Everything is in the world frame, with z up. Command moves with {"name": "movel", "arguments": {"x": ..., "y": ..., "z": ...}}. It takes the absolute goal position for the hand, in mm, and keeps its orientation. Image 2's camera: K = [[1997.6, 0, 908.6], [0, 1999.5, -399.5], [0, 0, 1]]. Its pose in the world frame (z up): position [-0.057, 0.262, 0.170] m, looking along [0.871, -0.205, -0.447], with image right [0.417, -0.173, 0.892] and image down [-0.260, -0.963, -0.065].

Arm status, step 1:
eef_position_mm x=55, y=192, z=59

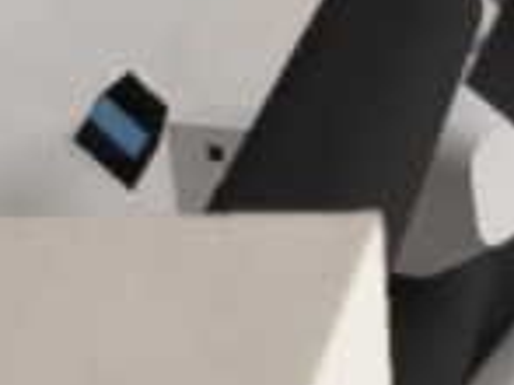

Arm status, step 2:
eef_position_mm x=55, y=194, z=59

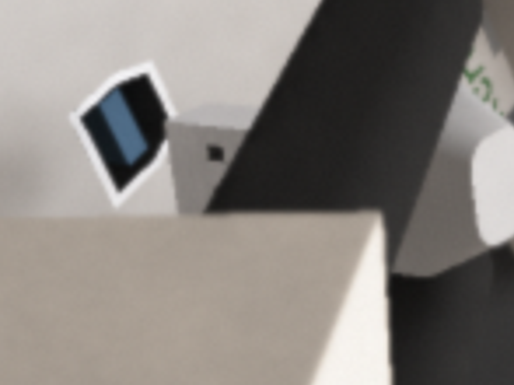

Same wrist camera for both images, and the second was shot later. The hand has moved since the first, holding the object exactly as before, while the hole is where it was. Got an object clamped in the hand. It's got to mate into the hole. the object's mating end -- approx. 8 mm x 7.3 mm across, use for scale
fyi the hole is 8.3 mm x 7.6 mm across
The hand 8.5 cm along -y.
{"name": "movel", "arguments": {"x": 55, "y": 109, "z": 59}}
